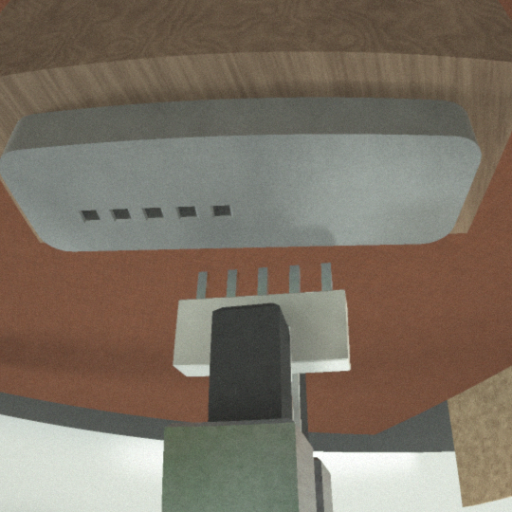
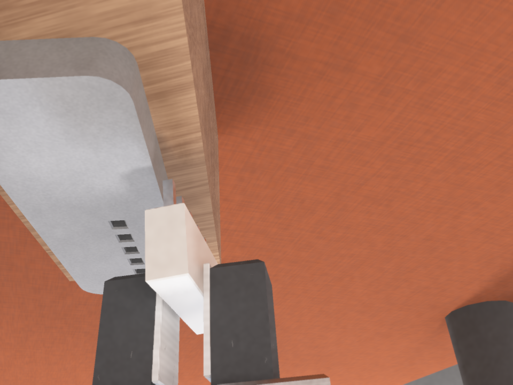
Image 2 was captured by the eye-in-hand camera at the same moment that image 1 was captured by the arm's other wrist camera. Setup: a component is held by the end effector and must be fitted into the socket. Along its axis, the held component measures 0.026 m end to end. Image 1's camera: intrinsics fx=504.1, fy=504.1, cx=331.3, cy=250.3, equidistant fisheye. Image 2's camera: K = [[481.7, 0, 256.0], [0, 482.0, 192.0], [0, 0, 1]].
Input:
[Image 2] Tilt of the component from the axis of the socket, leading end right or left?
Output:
Left

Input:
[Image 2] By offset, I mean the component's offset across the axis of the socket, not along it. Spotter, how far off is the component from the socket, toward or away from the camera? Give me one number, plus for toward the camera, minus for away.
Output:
+28.0 mm

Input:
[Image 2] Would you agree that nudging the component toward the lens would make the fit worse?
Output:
Yes
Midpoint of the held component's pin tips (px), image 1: [263, 269]
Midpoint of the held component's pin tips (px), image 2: [186, 213]
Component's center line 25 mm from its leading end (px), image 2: [192, 303]
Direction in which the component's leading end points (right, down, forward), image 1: [-0.03, -0.87, 0.50]
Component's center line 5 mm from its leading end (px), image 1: [263, 287]
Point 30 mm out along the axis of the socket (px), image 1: [135, 334]
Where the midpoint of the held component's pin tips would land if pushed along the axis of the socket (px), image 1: [264, 260]

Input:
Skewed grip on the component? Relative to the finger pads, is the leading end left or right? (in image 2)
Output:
Left
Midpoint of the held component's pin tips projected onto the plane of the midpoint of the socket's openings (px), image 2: [187, 205]
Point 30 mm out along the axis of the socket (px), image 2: [122, 347]

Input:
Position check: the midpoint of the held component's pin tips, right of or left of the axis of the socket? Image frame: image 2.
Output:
Right

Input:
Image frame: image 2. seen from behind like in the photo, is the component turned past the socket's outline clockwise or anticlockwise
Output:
anticlockwise
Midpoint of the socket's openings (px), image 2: [130, 250]
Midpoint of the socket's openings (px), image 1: [153, 214]

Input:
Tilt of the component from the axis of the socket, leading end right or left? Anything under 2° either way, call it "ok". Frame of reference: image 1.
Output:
ok

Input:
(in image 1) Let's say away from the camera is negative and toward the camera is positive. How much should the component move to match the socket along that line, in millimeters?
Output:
+15.5 mm

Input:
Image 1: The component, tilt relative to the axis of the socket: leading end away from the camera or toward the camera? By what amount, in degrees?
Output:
Toward, 4°

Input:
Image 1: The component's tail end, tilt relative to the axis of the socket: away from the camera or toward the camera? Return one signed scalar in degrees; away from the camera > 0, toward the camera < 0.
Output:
4
